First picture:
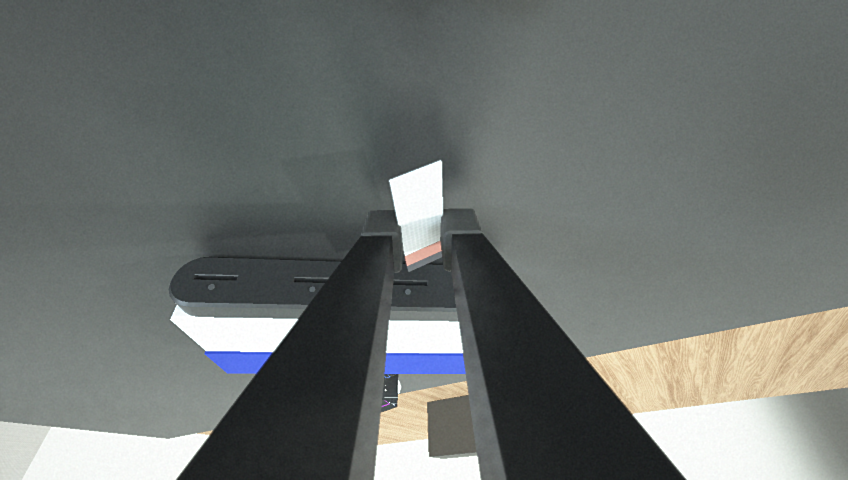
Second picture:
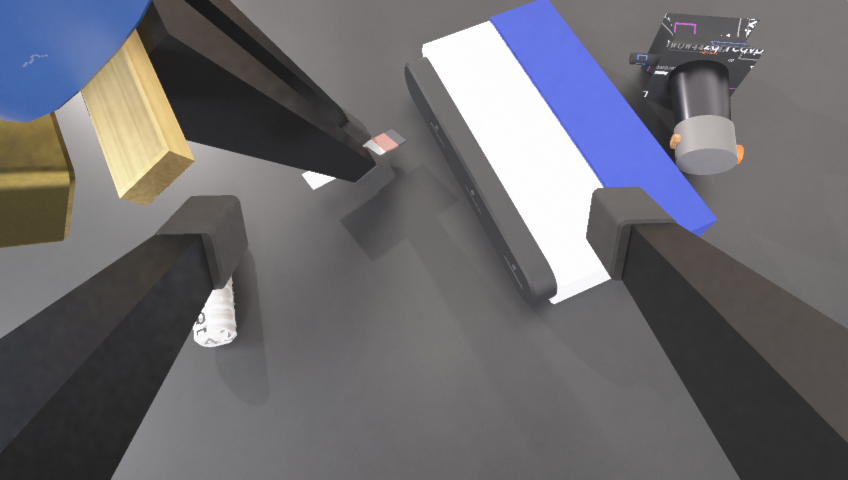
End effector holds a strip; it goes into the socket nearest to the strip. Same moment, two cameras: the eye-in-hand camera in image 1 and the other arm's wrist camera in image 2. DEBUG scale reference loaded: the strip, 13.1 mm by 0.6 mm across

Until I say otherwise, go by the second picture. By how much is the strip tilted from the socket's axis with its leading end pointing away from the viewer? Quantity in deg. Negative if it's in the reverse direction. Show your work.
If it were straight, the strip would be seen about 81° from end-on
It's seen about 73° from end-on
Its rear end leans 81 - 73 = 8° toward the viewer, so its leading end points away from the viewer
Final answer: 8
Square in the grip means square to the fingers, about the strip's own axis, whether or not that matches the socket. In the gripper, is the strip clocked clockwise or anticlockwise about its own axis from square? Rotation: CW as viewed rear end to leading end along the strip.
anticlockwise
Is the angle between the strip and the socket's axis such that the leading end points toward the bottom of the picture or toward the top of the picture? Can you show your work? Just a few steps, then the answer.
Leading end at (399, 135)
30 mm back along its center line: (335, 167)
If it were straight, that would be at (331, 161)
The difference has a component of 7.6 px toward the bottom of the picture
At about 2.54 px/mm, that's 7.6 / 2.54 = 3.0 mm
Its rear end leans asin(3.0 / 30) = 6° that way, so its leading end points toward the top of the picture
Final answer: up
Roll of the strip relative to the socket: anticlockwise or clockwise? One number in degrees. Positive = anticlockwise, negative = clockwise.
24
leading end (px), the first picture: (426, 263)
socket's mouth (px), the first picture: (408, 282)
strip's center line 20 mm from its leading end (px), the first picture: (422, 227)
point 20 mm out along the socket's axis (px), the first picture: (411, 251)
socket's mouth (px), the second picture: (437, 133)
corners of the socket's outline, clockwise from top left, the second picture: (430, 119), (444, 145), (444, 147), (430, 122)
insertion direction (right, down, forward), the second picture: [0.92, -0.38, 0.13]
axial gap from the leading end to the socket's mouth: 14.9 mm
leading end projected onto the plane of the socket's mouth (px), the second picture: (432, 122)
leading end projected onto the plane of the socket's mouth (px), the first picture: (422, 285)
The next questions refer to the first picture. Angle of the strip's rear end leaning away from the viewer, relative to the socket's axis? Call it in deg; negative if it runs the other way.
-4
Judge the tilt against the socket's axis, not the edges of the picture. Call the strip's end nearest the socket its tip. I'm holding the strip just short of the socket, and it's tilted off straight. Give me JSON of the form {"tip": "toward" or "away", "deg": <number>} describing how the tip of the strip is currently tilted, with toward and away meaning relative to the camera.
{"tip": "away", "deg": 4}
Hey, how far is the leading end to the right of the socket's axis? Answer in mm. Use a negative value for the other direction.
5.3
